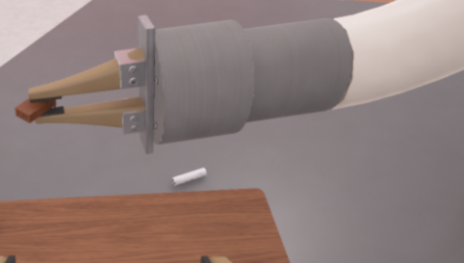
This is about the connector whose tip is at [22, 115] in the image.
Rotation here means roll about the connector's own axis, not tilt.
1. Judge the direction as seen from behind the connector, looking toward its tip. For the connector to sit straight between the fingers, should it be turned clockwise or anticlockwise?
Clockwise
